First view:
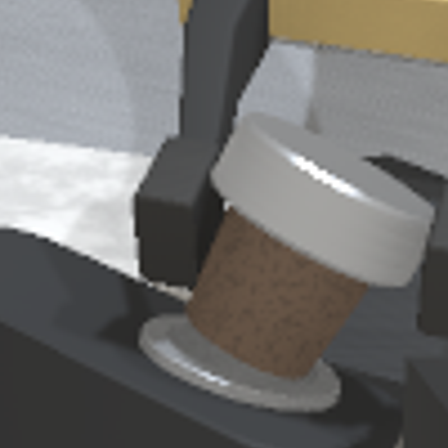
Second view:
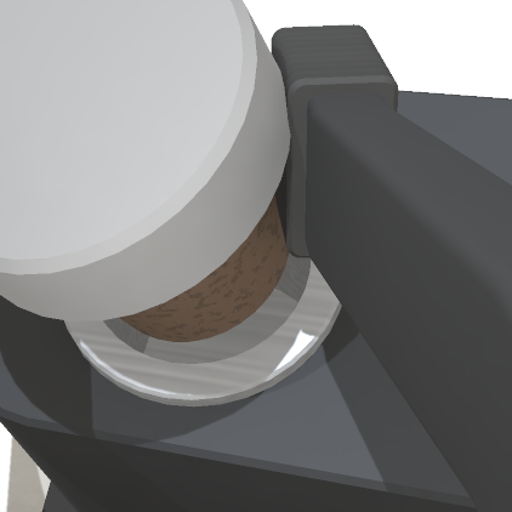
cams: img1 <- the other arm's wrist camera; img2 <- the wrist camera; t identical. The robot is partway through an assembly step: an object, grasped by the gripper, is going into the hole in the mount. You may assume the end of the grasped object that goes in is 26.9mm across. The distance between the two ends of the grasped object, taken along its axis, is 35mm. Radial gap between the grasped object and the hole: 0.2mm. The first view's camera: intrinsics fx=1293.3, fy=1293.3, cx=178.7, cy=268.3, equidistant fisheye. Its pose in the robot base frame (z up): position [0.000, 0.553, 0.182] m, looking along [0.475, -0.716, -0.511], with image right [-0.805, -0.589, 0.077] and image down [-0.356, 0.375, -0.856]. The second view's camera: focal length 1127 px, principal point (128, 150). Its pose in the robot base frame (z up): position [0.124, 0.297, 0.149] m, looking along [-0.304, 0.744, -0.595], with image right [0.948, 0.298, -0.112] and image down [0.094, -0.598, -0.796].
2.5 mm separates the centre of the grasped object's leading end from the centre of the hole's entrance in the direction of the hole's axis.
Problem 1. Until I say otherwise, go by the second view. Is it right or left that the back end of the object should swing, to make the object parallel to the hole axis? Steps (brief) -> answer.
Leading end at (194, 247)
30 mm back along its center line: (86, 115)
If it were straight, that would be at (145, 101)
The difference has a component of 60.3 px left
At about 10.18 px/mm, that's 60.3 / 10.18 = 5.9 mm
Its back end leans asin(5.9 / 30) = 11° that way, so its leading end points right
=> Right
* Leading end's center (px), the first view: (247, 340)
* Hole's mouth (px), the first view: (243, 353)
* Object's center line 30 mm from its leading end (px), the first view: (331, 189)
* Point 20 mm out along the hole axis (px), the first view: (276, 244)
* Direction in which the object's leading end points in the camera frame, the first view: [-0.45, 0.85, 0.27]
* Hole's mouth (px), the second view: (197, 257)
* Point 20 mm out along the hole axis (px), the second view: (167, 170)
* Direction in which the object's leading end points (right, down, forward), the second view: [0.40, 0.50, 0.77]
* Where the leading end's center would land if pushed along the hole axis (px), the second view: (197, 257)
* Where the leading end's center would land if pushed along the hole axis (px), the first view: (242, 353)
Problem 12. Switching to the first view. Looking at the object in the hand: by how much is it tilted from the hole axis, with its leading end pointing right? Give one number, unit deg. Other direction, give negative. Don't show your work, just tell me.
-12
